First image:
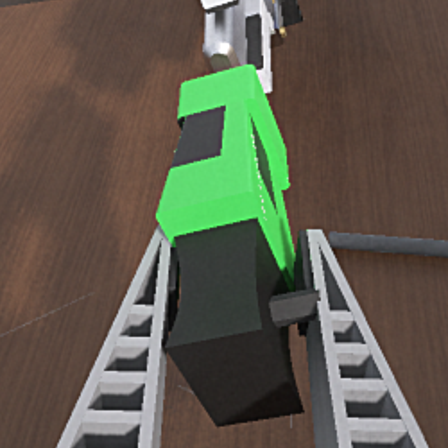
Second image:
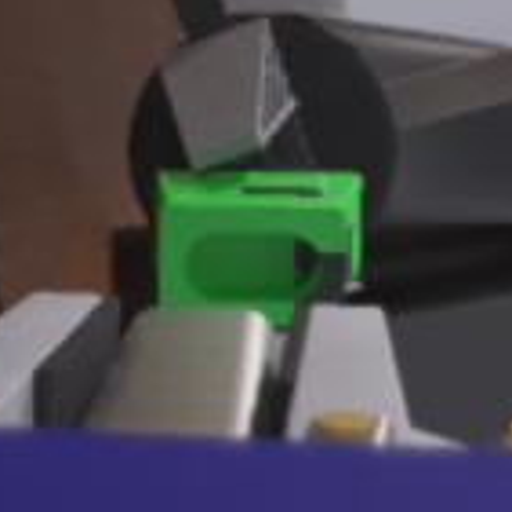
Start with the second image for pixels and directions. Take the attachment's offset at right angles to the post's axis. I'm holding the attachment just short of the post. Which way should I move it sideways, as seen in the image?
Left.
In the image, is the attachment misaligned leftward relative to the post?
No
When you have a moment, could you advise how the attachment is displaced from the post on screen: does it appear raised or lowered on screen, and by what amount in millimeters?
Raised, 4.2 mm
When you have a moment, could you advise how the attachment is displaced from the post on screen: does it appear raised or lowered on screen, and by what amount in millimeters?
Raised, 4.2 mm
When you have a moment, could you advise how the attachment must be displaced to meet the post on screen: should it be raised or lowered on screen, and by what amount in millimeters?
Lowered, 4.2 mm
